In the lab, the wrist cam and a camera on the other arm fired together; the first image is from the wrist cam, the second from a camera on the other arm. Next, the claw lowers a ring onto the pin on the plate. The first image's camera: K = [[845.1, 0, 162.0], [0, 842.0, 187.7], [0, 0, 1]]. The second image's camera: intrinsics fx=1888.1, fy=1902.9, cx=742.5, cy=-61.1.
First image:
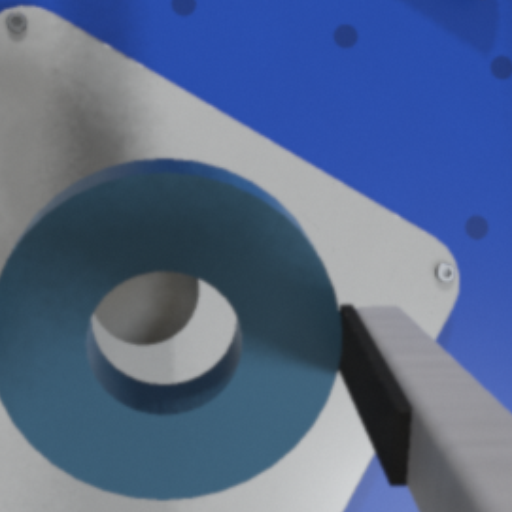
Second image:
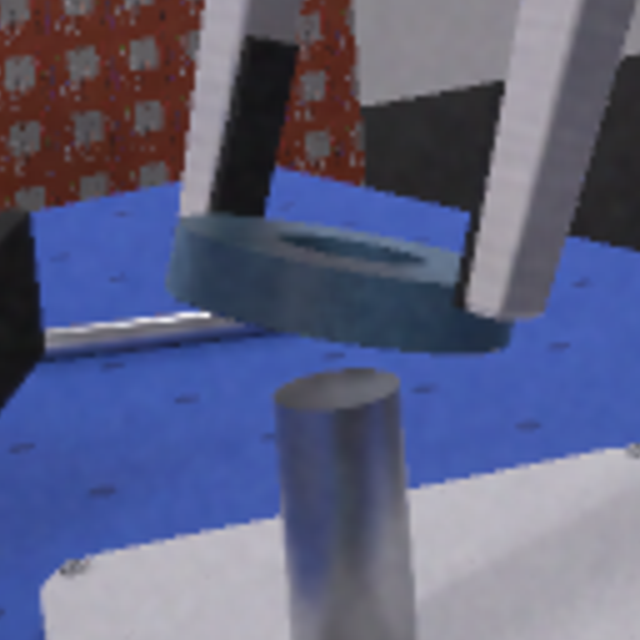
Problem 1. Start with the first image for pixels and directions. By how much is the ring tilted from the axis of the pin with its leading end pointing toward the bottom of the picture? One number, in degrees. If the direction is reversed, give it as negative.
-16
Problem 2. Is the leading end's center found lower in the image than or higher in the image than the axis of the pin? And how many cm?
lower, 0.33 cm
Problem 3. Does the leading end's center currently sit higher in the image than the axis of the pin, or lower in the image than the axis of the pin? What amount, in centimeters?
lower, 0.33 cm
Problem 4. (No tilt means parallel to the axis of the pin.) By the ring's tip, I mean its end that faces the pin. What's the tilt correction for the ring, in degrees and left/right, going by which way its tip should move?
5° left
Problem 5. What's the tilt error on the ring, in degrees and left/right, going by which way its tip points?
5° right
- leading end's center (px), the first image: (163, 318)
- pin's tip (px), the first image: (144, 289)
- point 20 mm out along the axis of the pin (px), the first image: (156, 303)
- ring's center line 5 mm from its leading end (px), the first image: (164, 332)
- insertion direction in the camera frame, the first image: [-0.10, 0.03, 0.99]
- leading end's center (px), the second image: (339, 314)
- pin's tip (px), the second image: (336, 388)
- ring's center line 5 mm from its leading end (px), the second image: (347, 278)
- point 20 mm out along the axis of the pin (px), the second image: (325, 241)
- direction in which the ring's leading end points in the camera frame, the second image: [-0.19, 0.98, -0.08]
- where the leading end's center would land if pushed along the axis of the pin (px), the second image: (344, 379)
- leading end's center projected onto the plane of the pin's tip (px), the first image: (158, 311)
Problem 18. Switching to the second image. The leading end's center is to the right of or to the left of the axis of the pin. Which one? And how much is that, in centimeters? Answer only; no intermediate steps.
right, 0.11 cm
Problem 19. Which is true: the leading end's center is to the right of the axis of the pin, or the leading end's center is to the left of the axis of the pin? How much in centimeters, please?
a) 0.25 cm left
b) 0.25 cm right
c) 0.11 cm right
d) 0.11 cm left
c
